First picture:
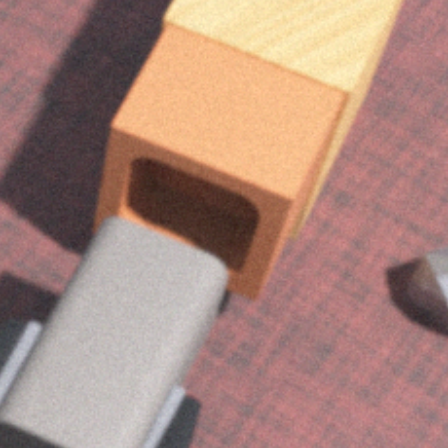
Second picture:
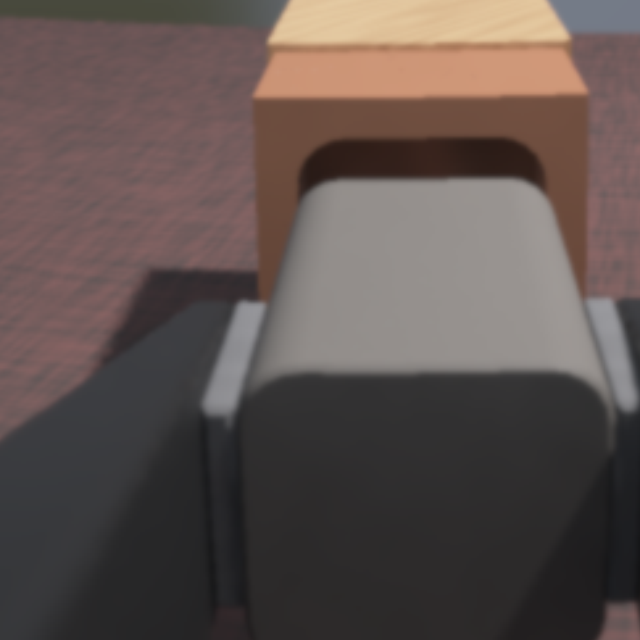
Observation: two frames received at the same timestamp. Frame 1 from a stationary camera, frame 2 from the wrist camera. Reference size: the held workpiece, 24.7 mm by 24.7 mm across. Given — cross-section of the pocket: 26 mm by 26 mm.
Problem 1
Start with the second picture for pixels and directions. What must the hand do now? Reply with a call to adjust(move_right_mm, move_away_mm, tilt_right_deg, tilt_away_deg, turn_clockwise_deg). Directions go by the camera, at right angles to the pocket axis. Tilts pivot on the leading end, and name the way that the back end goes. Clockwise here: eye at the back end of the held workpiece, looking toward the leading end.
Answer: adjust(-0.1, -0.1, 0, 0, 0)
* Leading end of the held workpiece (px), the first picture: x=158, y=272
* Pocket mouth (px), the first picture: x=187, y=217
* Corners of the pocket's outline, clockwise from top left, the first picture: x=131, y=149, x=265, y=204, x=239, y=281, x=115, y=229
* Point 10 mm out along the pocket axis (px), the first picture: x=165, y=257
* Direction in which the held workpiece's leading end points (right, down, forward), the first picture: [0.45, -0.79, 0.41]
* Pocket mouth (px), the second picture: x=422, y=255
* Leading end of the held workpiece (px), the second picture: x=424, y=300
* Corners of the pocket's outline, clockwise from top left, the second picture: x=295, y=138, x=546, y=135, x=544, y=365, x=302, y=368
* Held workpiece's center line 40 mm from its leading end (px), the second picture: x=425, y=492
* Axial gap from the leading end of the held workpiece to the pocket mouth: 0.014 m
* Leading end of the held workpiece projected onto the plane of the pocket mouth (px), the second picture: x=423, y=256
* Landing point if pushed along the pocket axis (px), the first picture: x=187, y=217
